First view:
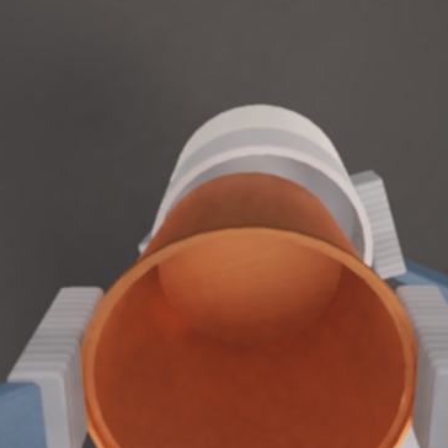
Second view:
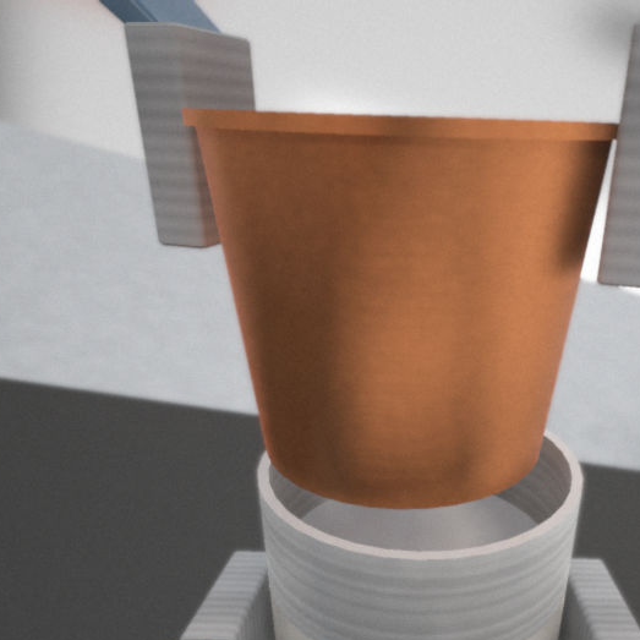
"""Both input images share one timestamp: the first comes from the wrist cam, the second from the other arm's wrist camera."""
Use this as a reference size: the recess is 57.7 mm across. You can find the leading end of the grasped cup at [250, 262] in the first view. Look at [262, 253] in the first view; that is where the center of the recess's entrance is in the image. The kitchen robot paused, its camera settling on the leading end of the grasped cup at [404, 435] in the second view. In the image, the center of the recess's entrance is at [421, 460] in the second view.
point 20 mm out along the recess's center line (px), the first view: [263, 287]
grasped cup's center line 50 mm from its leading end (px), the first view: [250, 374]
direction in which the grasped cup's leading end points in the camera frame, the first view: [-0.02, -0.28, 0.96]
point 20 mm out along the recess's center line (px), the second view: [423, 363]
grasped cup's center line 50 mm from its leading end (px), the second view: [407, 146]
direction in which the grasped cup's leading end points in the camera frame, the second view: [-0.03, 0.89, 0.46]
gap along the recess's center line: 5.1 mm
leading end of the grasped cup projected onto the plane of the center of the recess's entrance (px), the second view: [404, 458]
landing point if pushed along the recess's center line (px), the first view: [250, 254]
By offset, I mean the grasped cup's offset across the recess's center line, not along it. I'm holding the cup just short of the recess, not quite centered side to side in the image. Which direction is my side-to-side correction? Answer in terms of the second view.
Rightward.
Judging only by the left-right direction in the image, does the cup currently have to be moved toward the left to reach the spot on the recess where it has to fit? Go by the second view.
No
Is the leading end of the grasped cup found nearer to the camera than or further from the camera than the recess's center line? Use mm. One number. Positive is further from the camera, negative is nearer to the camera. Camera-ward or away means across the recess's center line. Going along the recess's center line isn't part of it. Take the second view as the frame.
0.7
